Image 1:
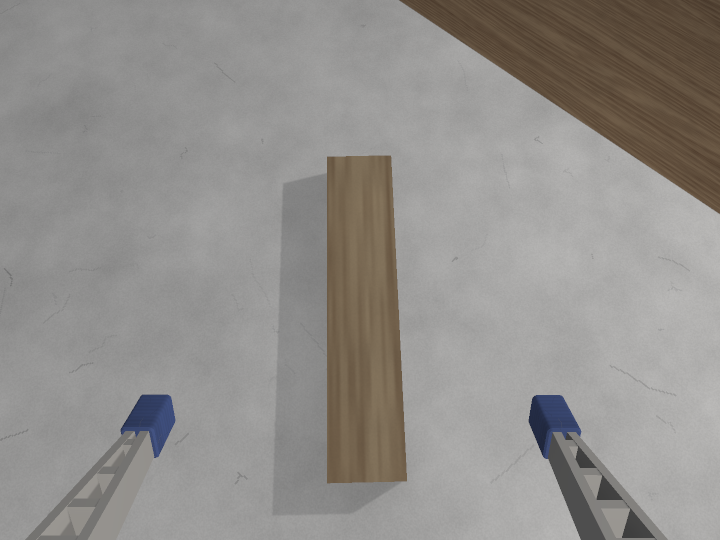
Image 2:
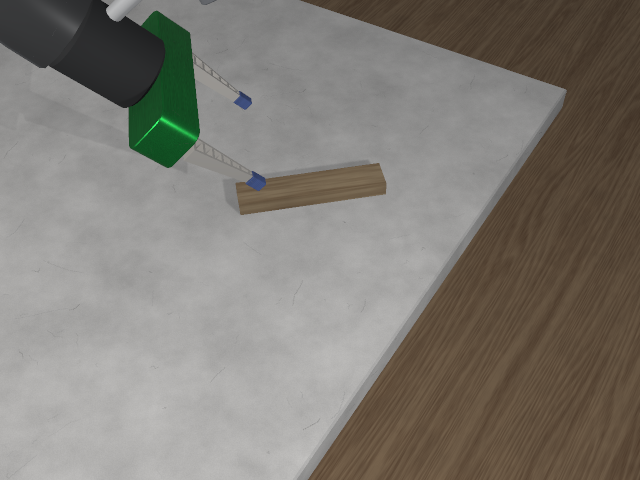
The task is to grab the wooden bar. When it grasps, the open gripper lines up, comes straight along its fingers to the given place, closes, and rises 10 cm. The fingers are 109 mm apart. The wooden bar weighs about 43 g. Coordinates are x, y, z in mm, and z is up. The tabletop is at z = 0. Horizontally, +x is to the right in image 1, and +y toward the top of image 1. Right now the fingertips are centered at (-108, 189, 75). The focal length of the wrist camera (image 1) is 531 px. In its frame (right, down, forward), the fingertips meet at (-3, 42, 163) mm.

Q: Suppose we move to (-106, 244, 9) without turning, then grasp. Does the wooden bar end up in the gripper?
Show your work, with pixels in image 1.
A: Open fingertips: (241, 301) and (479, 301)
Their height above the table: 9 mm
Way in: clear.
The fingers overlap it by 13 mm from their tips.
Width at the pads: 31 mm
Once gripped, the pads press on it head-on.
Weight: about 43 g
Center of mass: (362, 306)
The pads can hold that.
Answer: Yes

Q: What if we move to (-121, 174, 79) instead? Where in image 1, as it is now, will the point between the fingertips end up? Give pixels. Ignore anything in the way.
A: (306, 463)

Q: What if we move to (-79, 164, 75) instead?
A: (452, 499)

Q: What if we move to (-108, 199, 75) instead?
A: (351, 376)

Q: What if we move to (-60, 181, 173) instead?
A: (714, 394)

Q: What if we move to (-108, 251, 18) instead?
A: (354, 278)

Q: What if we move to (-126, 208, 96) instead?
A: (286, 333)

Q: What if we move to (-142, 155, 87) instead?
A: (222, 536)

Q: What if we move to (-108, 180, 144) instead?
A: (342, 421)
